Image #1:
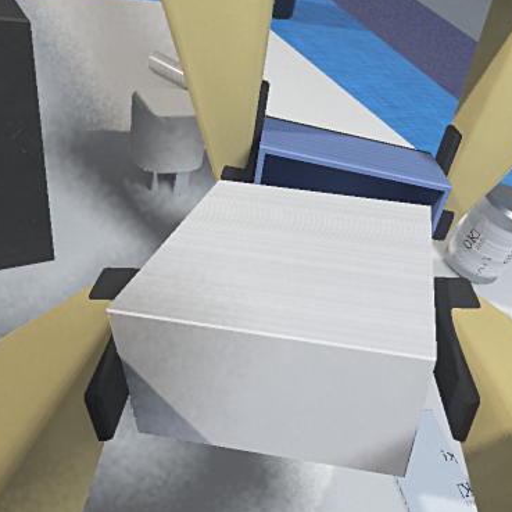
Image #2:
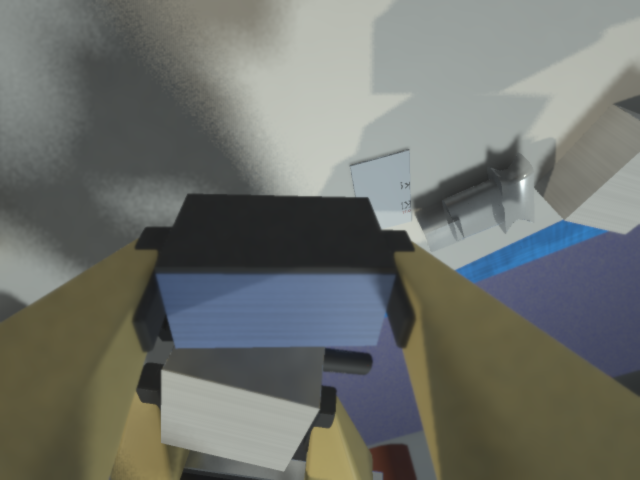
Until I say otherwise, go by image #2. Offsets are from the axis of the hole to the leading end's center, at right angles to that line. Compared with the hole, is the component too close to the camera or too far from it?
Too close
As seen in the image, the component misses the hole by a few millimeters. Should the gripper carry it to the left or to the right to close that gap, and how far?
To the right, 7.6 mm
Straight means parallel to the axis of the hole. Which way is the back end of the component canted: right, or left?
It's canted left.
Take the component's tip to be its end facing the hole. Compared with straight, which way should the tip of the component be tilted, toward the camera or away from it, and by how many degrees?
Away from the camera, 3°
